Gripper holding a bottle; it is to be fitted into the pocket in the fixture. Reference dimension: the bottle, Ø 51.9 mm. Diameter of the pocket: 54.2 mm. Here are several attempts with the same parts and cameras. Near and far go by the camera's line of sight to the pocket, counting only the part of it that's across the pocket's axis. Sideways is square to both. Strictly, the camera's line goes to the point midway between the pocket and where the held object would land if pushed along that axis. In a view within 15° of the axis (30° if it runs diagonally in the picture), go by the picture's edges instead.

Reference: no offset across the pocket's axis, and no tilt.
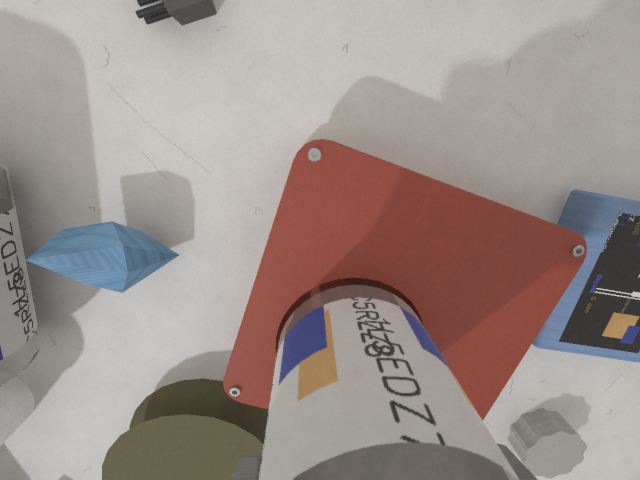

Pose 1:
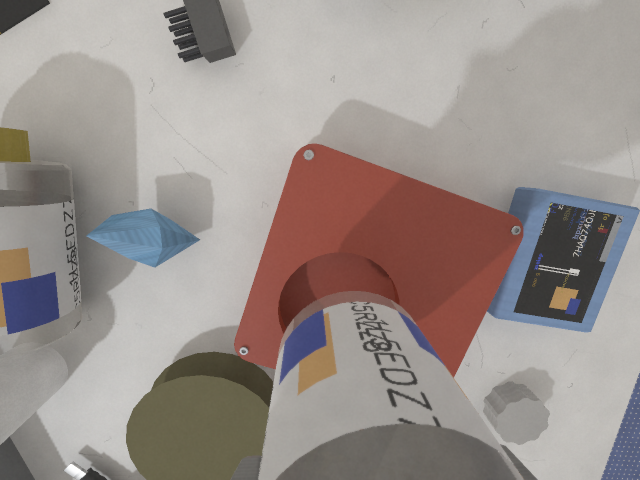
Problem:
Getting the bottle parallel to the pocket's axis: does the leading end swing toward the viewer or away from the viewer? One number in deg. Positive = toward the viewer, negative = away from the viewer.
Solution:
0
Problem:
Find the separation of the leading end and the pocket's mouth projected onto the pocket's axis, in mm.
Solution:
28 mm

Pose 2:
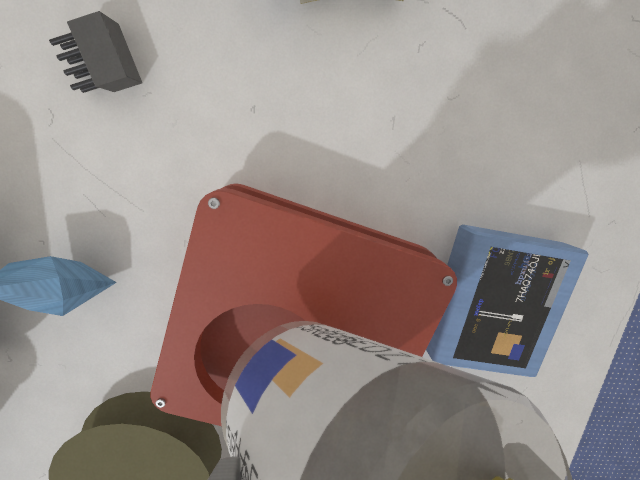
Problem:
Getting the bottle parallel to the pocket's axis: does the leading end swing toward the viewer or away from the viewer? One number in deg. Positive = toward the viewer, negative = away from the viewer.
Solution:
24
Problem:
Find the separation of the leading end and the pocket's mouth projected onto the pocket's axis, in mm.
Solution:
21 mm

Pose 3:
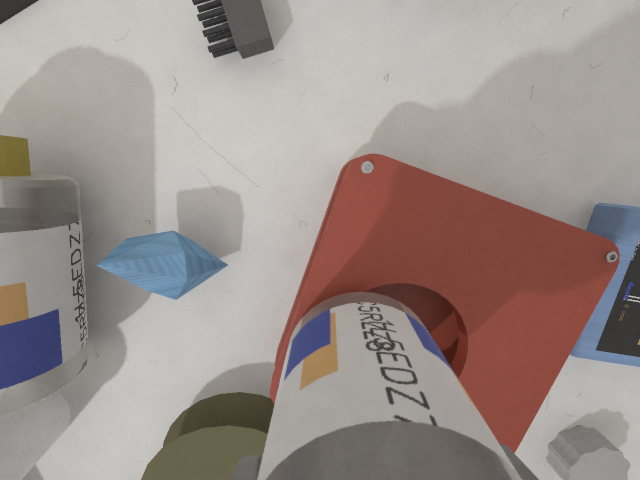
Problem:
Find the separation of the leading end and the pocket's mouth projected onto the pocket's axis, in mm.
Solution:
3 mm
